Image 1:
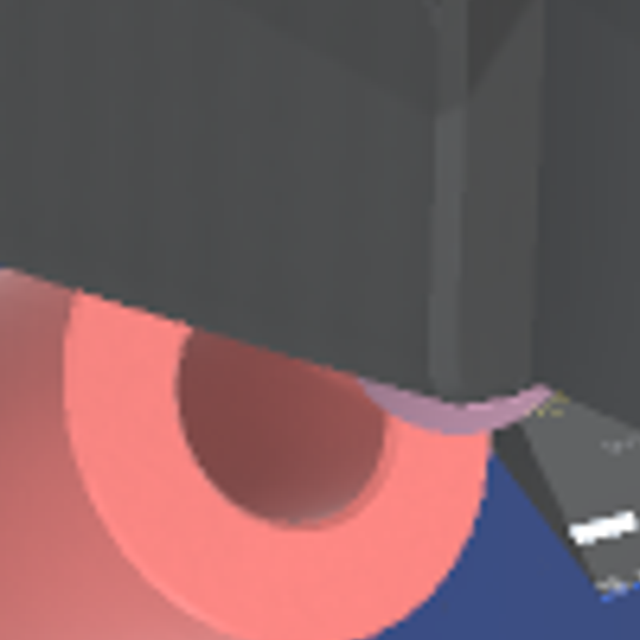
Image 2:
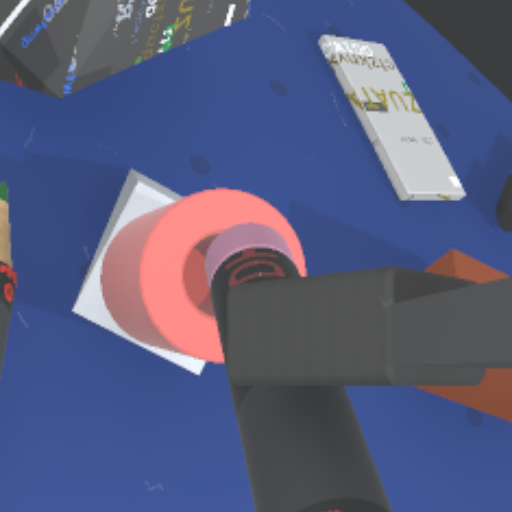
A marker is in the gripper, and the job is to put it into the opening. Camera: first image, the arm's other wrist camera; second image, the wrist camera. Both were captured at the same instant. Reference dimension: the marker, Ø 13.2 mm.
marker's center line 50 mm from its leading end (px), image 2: [311, 473]
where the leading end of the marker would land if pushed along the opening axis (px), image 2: [220, 262]
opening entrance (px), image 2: [225, 275]

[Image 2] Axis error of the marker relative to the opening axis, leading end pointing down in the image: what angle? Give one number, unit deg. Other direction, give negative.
-28
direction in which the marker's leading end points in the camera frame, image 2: [-0.10, -0.57, 0.82]
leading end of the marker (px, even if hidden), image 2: [247, 259]

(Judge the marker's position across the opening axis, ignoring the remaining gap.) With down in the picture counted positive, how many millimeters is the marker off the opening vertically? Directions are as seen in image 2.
-2.3 mm

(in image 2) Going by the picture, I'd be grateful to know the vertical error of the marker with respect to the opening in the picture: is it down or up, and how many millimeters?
Up, 2.3 mm
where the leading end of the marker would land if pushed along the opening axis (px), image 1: [315, 375]
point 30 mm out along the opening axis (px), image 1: [620, 275]

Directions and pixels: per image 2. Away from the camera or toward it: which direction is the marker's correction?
Away from the camera.

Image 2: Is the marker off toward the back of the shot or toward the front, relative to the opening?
Toward the front

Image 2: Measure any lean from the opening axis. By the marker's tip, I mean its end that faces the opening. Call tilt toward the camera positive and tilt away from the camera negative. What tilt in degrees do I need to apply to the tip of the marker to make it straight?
+13°

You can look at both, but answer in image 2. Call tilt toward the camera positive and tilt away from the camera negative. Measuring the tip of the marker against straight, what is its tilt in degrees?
-13°
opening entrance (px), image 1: [290, 400]
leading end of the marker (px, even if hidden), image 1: [456, 321]
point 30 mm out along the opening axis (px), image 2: [292, 271]
